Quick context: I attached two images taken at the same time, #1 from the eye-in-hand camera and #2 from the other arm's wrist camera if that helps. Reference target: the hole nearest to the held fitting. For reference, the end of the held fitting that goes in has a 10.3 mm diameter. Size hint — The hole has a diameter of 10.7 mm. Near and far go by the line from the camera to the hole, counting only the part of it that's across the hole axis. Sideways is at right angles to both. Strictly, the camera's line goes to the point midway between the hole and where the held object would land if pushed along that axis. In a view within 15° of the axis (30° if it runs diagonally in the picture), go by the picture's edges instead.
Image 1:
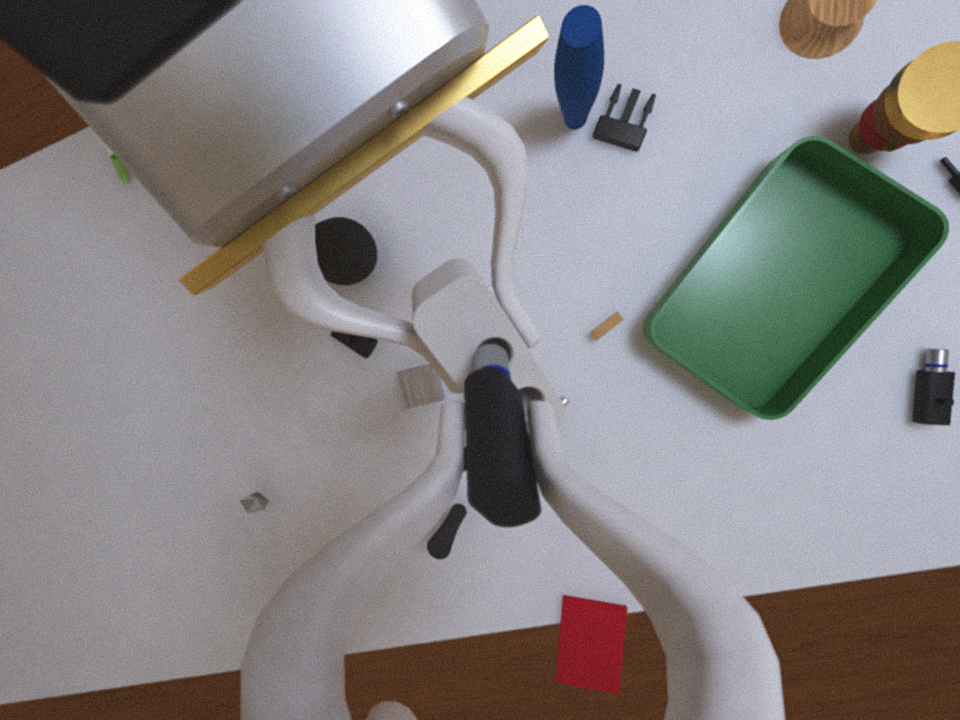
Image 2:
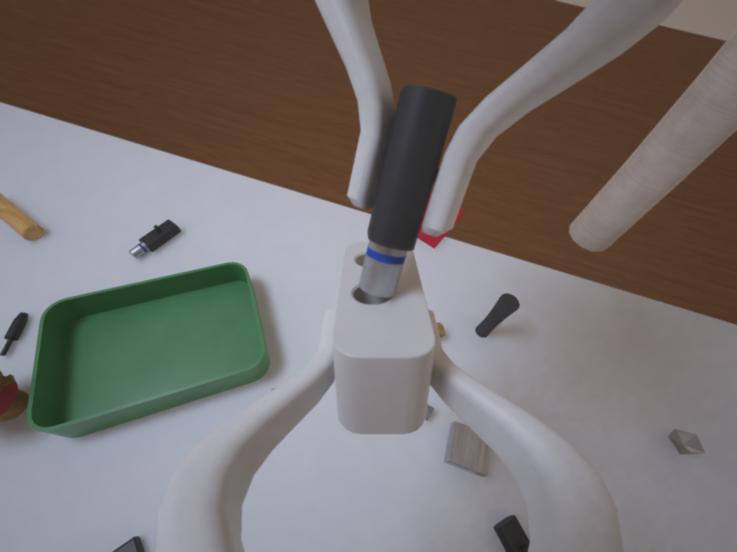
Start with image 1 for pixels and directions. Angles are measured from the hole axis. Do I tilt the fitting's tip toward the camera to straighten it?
No.
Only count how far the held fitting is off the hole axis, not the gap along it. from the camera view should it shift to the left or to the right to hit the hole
to the right
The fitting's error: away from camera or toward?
Toward the camera.
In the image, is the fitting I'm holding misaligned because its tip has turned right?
Yes
